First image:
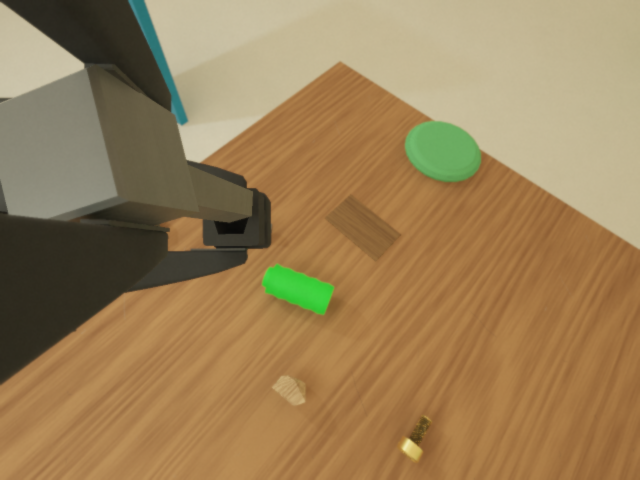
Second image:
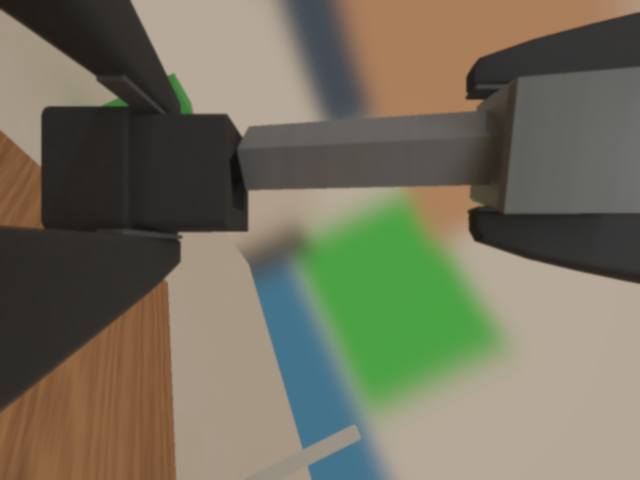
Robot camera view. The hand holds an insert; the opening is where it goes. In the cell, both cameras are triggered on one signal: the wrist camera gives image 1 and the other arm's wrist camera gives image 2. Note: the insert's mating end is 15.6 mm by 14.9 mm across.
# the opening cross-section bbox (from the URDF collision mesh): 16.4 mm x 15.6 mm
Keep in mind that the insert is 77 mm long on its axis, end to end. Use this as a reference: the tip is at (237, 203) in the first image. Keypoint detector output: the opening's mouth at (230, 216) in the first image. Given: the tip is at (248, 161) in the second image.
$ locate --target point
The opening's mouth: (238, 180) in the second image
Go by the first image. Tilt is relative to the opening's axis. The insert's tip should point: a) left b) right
a

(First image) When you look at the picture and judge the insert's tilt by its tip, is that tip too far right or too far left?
The tip is too far right.

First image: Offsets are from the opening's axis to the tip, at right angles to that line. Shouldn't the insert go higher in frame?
No

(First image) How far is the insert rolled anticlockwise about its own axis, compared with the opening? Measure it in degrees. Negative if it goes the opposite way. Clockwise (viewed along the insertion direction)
13.9

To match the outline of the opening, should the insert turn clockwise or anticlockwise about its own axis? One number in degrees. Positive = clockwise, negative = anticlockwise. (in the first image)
13.9

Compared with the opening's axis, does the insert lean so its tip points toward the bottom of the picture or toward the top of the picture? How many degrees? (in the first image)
1.1° up
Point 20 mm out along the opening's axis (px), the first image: (217, 211)
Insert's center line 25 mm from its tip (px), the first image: (206, 194)
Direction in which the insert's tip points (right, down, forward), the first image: [0.17, -0.03, 0.99]
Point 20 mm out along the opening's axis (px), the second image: (323, 180)
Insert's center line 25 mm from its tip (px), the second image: (350, 157)
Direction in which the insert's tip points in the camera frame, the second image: [-0.98, -0.02, 0.21]
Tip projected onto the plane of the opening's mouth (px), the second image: (241, 161)
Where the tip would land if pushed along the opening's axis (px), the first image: (238, 203)
